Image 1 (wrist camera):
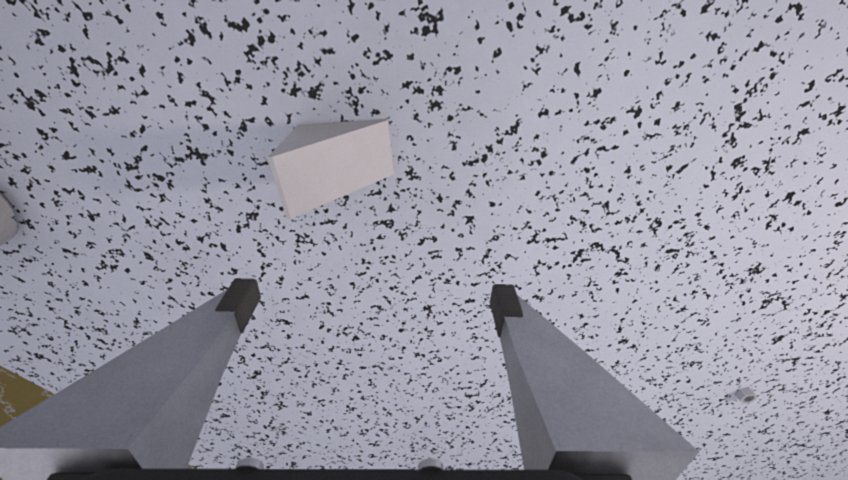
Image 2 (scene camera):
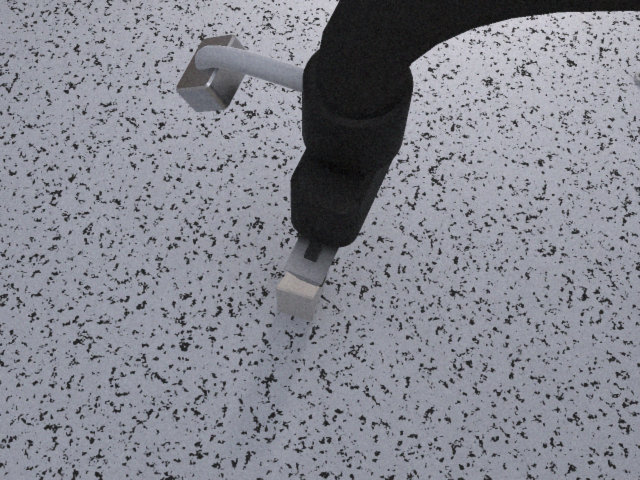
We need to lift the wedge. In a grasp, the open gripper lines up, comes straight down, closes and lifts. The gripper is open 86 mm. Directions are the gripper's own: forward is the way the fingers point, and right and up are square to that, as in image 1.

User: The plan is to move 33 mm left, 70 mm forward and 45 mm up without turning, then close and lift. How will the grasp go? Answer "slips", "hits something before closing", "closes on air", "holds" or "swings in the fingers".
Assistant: closes on air

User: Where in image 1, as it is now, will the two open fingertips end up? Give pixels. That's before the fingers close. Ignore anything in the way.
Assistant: (220, 111) and (408, 119)

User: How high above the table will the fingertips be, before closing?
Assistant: 22 mm

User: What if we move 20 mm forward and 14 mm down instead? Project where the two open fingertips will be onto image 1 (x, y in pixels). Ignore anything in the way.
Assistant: (282, 283) and (478, 288)

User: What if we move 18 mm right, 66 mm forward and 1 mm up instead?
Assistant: (340, 204) and (504, 209)

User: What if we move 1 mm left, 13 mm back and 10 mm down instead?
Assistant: (249, 334) and (490, 338)

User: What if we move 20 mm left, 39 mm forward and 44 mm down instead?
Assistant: (263, 302) and (428, 305)

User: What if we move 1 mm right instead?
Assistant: (261, 288) and (492, 293)

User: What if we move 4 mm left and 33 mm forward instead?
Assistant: (275, 239) and (468, 244)

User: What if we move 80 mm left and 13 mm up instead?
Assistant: (14, 253) and (269, 260)

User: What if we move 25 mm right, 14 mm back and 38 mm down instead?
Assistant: (329, 387) and (543, 390)
